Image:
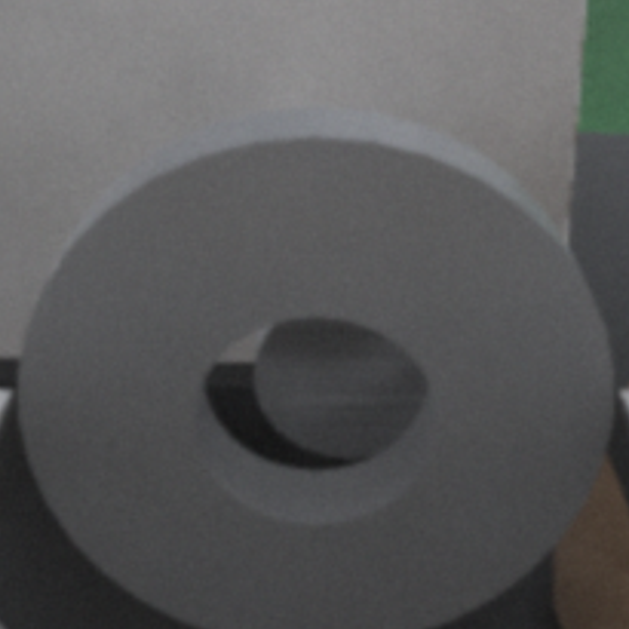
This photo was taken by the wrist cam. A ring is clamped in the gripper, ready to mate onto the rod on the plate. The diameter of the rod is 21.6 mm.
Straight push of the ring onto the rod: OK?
Not yet. Tilt the ring's back end 2.0° to the far side, pivoting on its leading end. Move the ring 4 mm right and 3 mm to the far side. Then push it straight on.
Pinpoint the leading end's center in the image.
(316, 376)
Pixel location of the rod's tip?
(353, 377)
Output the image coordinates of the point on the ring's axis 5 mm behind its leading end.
(316, 401)
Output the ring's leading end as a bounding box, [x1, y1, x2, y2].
[39, 108, 592, 590]
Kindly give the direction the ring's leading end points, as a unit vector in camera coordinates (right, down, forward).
[0.00, -0.32, 0.95]
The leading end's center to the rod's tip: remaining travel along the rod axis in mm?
5 mm
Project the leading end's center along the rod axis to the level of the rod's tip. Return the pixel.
(316, 351)
